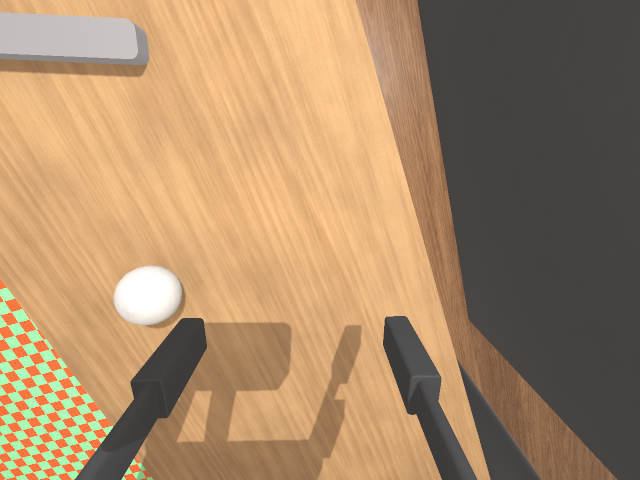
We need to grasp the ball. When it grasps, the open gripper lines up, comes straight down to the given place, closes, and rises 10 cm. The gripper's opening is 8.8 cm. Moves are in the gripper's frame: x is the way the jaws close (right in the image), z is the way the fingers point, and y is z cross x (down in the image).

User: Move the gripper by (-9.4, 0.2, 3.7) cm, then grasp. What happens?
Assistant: It's held firmly, and lifts cleanly.
